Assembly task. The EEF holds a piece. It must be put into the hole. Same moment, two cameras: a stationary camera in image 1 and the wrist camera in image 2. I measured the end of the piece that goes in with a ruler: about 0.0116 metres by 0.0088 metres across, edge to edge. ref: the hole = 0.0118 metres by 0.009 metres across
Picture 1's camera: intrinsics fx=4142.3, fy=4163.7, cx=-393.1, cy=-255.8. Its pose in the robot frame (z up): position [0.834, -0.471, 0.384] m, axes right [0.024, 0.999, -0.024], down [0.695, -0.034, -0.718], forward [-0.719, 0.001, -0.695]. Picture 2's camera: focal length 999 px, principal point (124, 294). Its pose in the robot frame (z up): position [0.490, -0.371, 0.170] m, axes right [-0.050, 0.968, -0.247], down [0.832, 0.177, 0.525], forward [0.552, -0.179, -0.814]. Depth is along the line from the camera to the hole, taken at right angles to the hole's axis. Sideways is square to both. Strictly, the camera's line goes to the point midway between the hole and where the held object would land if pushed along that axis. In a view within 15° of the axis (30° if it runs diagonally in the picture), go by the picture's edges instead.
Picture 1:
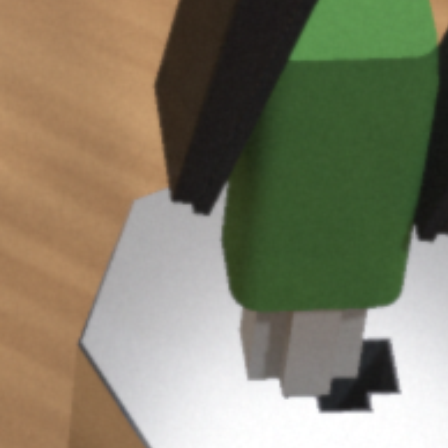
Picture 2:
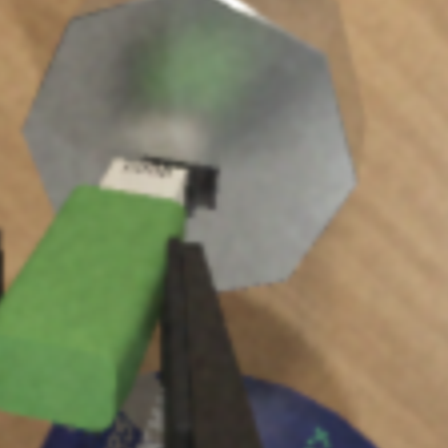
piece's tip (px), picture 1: (297, 355)
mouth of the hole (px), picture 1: (337, 368)
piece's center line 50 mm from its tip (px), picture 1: (344, 40)
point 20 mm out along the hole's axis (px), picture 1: (356, 248)
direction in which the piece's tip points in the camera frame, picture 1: [0.02, 0.72, 0.70]
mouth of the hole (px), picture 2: (179, 182)
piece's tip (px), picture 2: (149, 182)
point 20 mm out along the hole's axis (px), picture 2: (151, 242)
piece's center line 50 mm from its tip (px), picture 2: (56, 364)
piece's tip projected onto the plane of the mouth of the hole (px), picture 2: (152, 177)
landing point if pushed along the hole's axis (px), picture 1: (295, 367)

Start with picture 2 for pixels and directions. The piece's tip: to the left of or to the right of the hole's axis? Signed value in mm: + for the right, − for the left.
-4.3

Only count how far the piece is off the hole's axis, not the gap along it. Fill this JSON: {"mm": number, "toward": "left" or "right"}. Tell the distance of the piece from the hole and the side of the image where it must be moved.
{"mm": 4.3, "toward": "right"}

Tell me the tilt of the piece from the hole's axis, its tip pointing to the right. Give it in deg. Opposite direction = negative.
0

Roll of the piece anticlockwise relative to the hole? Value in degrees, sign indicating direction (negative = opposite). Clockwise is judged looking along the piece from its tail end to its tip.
0

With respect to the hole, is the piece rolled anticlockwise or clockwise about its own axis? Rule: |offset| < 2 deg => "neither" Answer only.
neither

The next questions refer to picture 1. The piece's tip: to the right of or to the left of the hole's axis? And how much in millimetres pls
left, 4.4 mm

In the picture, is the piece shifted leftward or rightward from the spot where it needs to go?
It's shifted leftward.
